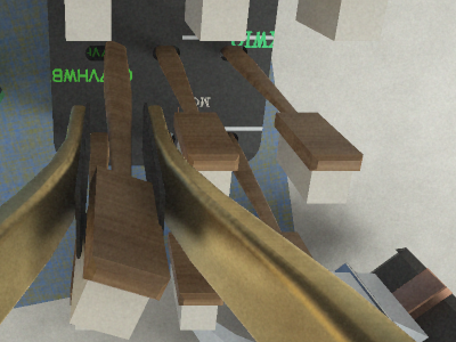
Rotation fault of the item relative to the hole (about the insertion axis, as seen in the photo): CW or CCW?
CW
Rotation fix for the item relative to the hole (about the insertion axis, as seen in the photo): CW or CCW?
CCW
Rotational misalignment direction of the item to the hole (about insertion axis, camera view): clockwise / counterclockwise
clockwise
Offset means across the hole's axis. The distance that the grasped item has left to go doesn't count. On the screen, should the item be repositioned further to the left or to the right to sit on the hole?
It should be repositioned further to the left.
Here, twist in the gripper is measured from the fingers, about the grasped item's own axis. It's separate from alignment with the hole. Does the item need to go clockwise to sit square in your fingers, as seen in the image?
No
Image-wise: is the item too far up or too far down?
Too far up
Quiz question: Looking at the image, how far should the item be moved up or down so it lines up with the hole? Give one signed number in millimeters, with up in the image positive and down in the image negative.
-4.8 mm
